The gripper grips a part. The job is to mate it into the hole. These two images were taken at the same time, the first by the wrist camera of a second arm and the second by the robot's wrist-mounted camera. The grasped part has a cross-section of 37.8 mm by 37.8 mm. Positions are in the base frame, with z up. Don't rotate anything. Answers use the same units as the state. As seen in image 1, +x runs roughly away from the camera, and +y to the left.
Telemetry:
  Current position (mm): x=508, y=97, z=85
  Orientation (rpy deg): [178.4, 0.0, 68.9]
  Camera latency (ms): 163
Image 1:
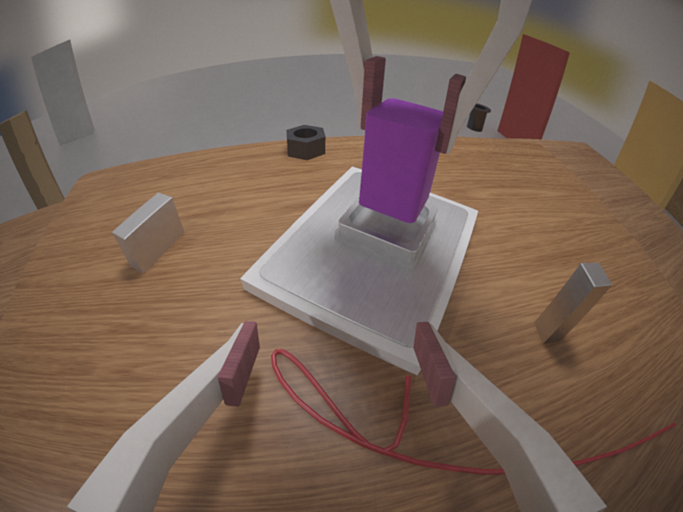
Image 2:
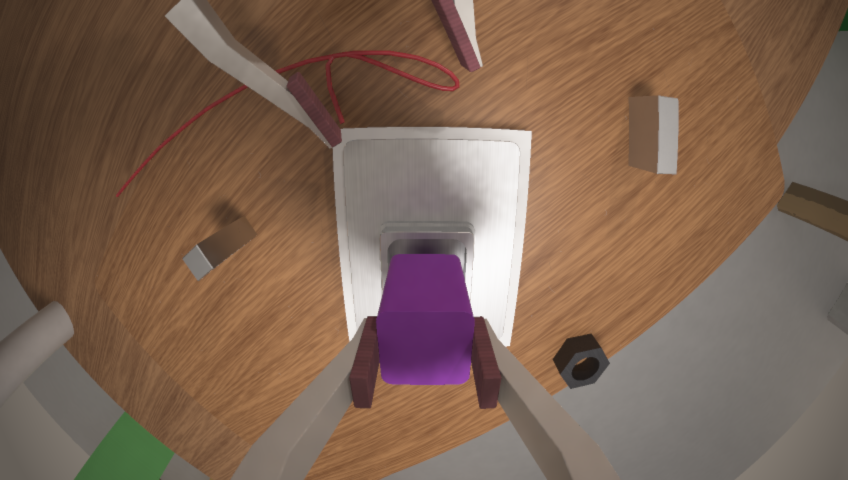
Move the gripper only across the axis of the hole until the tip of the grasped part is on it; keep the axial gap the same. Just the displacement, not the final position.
x=0, y=1, z=0
